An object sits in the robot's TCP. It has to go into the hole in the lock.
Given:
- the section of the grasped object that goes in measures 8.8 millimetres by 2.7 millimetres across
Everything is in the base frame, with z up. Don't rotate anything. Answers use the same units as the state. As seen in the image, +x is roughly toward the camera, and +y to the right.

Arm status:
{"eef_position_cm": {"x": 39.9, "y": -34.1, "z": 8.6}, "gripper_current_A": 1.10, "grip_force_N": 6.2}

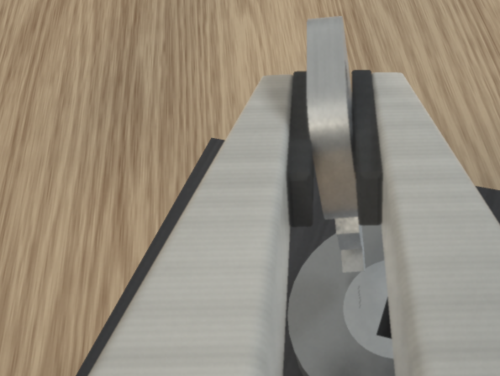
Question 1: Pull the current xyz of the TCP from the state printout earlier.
{"x": 39.9, "y": -34.1, "z": 8.6}
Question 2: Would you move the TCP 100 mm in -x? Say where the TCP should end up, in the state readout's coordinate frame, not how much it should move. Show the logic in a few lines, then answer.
Now at {"x": 39.9, "y": -34.1, "z": 8.6}
Move by {"x": -10.0, "y": 0.0, "z": 0.0}
x: 39.9 - 10.0 = 29.9
y: -34.1 + 0.0 = -34.1
z: 8.6 + 0.0 = 8.6
=> {"x": 29.9, "y": -34.1, "z": 8.6}
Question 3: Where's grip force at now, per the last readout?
6.2 N
